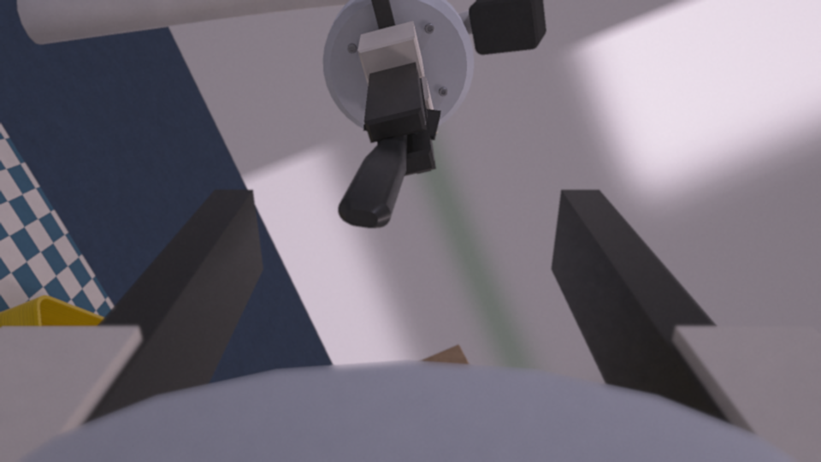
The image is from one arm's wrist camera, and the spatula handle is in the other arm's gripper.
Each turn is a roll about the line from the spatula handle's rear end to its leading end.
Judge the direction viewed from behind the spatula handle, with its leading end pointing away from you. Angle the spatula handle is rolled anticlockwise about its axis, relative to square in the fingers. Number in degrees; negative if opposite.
19.0
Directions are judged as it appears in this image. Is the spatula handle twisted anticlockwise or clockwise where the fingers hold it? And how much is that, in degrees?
19.0° clockwise
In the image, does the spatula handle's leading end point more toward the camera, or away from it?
toward
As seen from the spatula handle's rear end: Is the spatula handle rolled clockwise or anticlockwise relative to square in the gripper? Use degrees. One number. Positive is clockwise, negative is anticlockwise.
-19.0
